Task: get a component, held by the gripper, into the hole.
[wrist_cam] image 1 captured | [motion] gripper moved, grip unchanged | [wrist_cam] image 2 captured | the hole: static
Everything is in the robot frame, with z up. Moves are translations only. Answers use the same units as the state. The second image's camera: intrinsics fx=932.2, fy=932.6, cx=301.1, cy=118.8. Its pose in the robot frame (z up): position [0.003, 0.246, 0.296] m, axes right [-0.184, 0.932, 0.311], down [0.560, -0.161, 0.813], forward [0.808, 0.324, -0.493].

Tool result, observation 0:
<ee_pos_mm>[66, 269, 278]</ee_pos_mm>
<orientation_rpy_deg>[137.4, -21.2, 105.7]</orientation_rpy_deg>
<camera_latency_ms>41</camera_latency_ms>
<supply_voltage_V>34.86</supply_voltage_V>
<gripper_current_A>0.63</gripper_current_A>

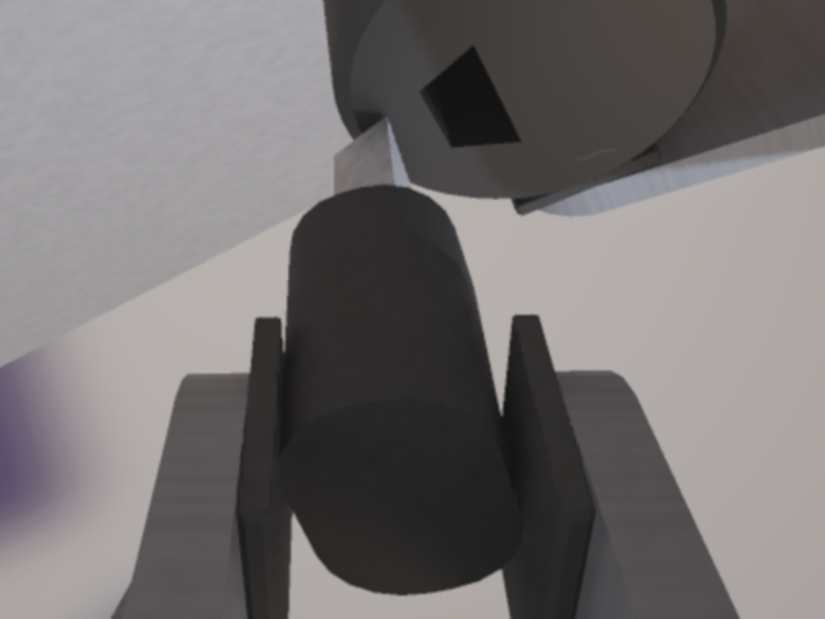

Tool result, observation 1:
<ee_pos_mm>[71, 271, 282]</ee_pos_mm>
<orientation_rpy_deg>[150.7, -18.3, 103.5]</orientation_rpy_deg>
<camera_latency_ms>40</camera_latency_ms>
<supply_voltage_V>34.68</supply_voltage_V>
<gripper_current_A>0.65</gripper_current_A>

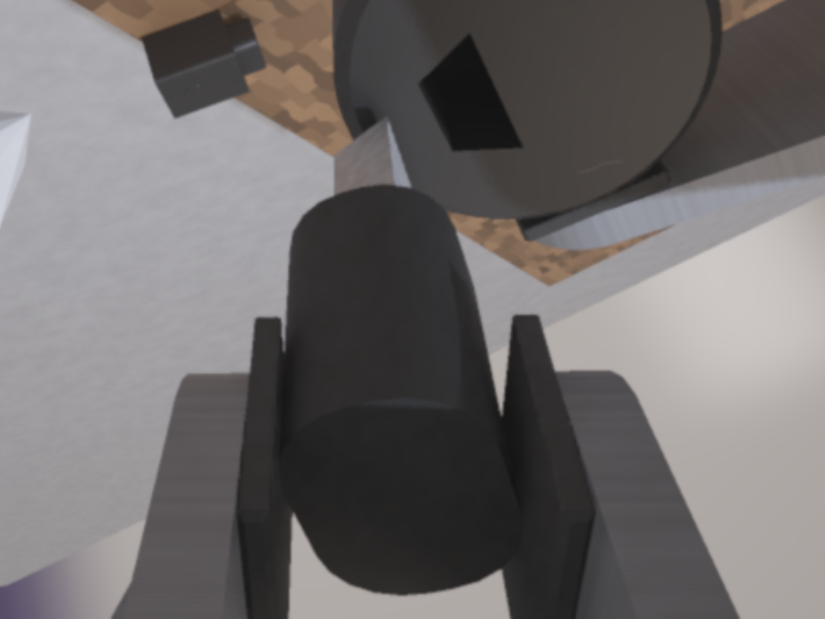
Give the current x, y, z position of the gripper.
[71, 271, 282]
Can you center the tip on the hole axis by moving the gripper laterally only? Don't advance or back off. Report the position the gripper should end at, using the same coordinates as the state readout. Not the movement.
[62, 279, 281]
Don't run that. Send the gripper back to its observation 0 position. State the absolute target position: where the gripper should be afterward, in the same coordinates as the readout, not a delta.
[66, 269, 278]
